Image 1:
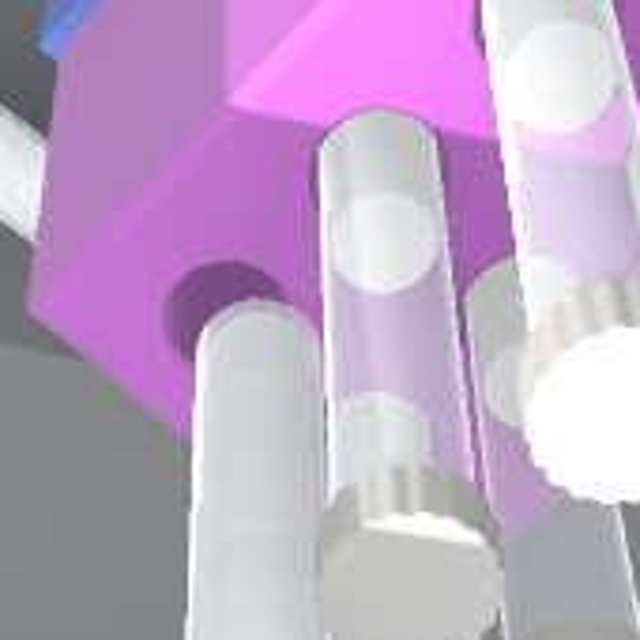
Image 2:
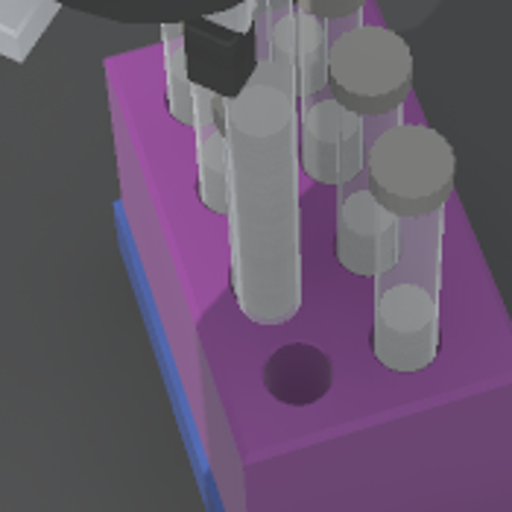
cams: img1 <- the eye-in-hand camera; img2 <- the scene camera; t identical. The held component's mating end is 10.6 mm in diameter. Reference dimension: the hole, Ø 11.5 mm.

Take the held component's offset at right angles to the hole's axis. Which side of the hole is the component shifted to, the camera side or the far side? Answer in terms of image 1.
The camera side, 6.5 mm.

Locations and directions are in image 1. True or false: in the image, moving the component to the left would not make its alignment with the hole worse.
True

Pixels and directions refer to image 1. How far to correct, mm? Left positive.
2.7 mm

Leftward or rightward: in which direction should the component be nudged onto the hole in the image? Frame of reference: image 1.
Leftward
